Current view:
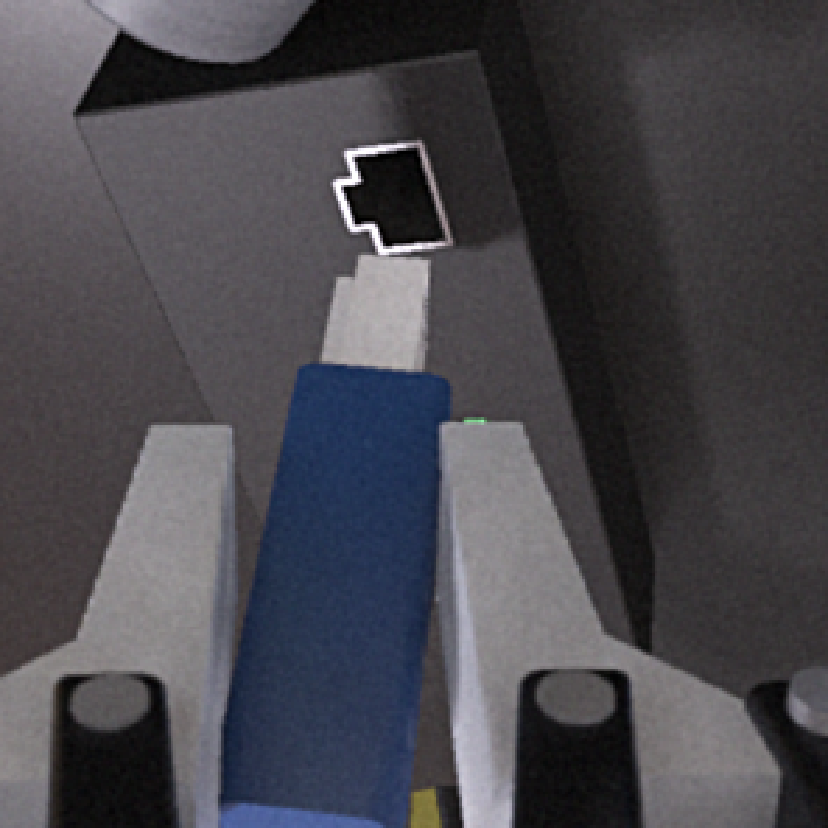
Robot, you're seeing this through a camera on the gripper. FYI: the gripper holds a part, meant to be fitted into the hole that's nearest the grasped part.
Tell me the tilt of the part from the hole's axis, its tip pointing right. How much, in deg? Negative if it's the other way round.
-3
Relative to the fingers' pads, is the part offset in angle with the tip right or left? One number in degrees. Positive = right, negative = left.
9
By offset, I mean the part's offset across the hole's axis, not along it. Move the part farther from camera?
No
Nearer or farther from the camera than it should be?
farther
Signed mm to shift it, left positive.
1.8 mm
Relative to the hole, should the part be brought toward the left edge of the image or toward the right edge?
It should be brought toward the left edge.
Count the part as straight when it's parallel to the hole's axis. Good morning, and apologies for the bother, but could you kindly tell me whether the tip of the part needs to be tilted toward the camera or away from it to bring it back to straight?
Away
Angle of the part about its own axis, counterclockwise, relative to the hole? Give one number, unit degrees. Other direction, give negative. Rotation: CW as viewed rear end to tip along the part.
-16
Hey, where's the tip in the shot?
[394, 297]
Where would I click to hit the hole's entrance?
[400, 198]
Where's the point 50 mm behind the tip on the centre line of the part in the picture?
[315, 775]
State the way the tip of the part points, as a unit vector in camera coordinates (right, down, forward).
[0.14, -0.72, 0.68]
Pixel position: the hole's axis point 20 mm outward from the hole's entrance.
[367, 328]
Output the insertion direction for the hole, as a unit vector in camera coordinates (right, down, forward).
[0.18, -0.64, 0.75]
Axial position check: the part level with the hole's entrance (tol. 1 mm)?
No
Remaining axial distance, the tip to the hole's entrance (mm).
11.0 mm
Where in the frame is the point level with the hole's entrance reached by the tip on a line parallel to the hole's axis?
[411, 228]
